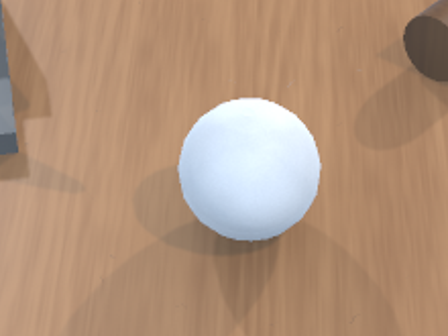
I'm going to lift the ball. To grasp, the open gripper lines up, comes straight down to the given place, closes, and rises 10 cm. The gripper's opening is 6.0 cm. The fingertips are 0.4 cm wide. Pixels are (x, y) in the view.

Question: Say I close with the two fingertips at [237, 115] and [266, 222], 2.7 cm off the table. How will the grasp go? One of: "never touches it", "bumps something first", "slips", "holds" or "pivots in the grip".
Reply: holds
